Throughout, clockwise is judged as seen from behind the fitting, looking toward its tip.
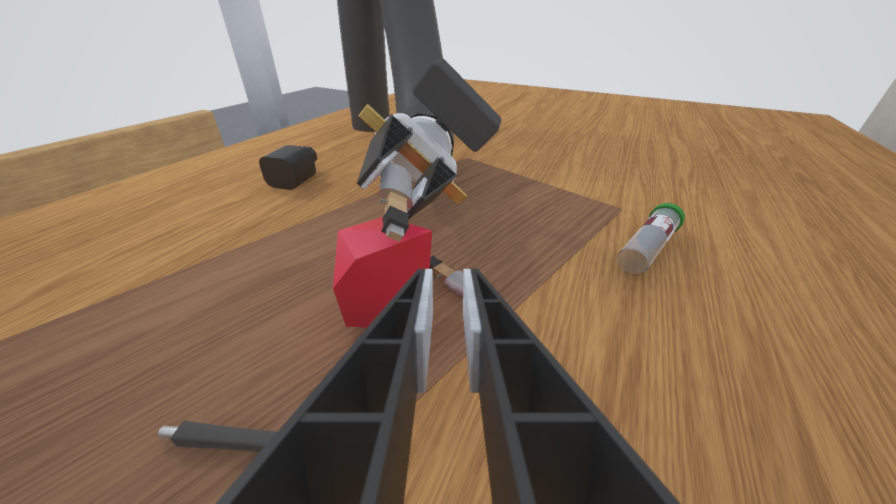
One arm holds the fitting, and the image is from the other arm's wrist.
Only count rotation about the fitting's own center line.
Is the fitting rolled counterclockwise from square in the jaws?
no
